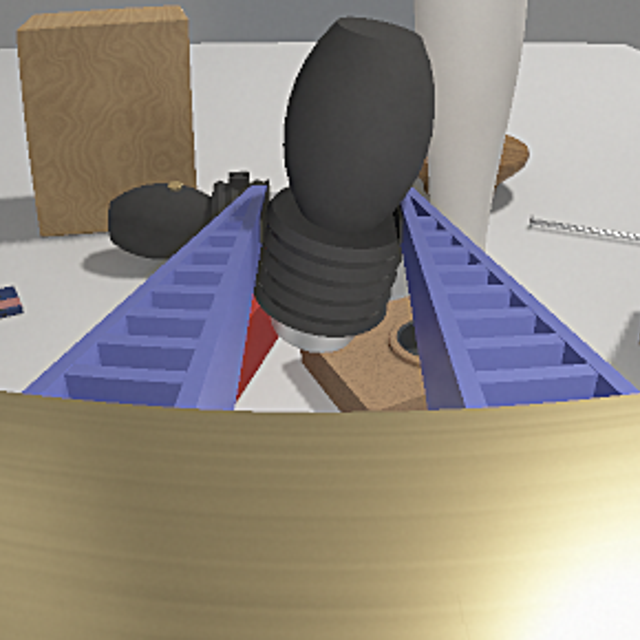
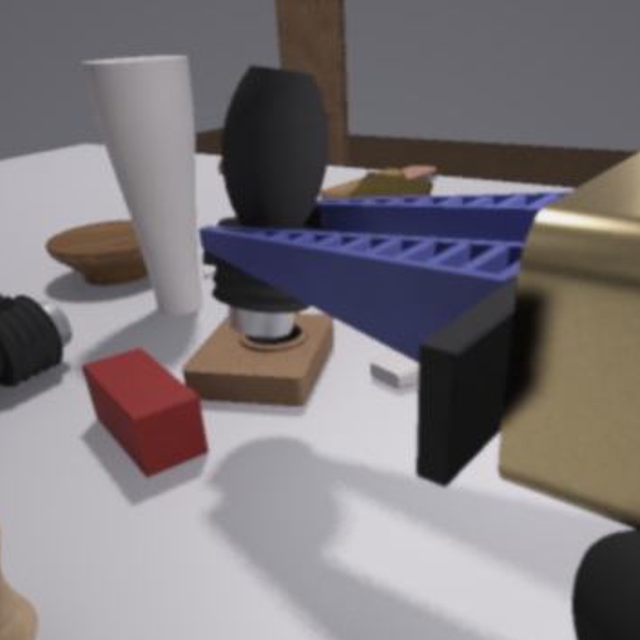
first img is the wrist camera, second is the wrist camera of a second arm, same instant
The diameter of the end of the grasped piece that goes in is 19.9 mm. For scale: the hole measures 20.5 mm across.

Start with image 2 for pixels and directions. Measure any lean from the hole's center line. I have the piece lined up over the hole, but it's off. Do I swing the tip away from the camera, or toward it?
Away from the camera.

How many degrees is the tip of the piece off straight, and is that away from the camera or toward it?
4°, toward the camera

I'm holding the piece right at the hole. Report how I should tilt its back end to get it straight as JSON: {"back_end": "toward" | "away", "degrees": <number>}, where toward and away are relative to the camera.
{"back_end": "toward", "degrees": 4}

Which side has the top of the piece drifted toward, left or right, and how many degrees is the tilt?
Right, 11°

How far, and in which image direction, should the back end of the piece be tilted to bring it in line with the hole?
11° to the left

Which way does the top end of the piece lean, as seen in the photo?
Right

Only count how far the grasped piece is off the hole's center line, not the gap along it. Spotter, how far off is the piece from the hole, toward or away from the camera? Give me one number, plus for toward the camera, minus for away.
+43 mm

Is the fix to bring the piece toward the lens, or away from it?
Away from the lens, 43 mm.

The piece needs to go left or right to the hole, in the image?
Right
